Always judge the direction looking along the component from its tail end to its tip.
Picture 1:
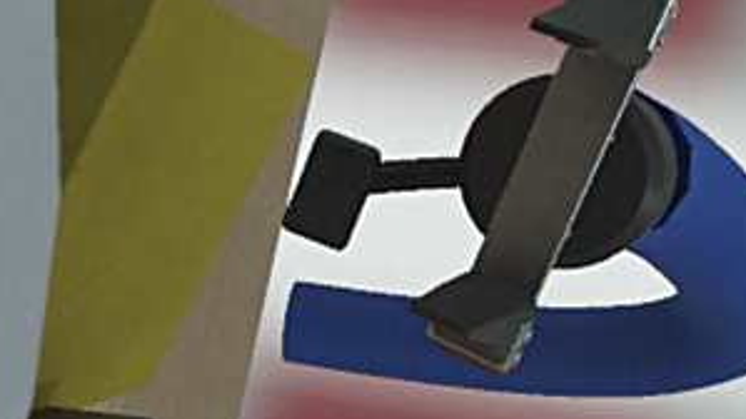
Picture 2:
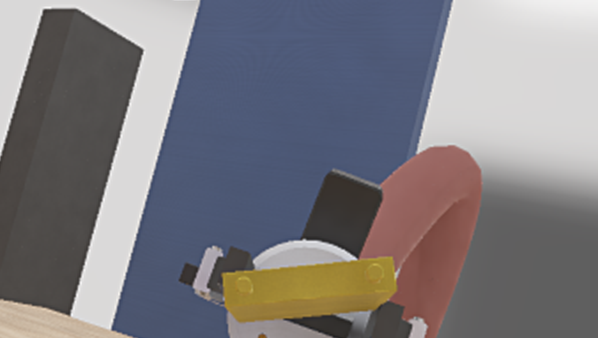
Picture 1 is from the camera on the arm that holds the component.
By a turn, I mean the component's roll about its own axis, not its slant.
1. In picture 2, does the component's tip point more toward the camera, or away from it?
toward

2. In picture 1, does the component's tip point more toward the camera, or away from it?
away

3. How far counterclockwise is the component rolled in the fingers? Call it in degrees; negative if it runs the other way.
-25
